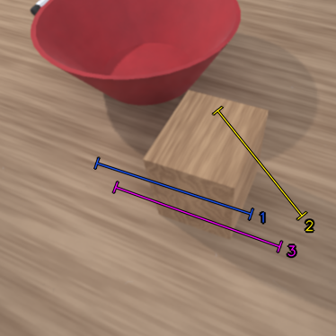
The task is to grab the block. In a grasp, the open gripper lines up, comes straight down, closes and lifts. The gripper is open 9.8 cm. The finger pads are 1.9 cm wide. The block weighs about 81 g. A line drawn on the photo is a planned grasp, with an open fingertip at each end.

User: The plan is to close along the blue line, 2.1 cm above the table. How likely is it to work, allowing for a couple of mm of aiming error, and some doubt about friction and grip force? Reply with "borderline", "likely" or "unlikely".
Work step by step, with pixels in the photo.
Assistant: Open fingertips: [96, 163] and [251, 214]
Way in: clear.
The fingers overlap it by 3.3 cm from their tips.
Width at the pads: 4.7 cm
Once gripped, the pads press on it head-on.
Weight: about 81 g
Center of mass: [209, 166], 2.2 cm horizontally from the middle of where it's gripped
The pads can hold that.
Answer: likely
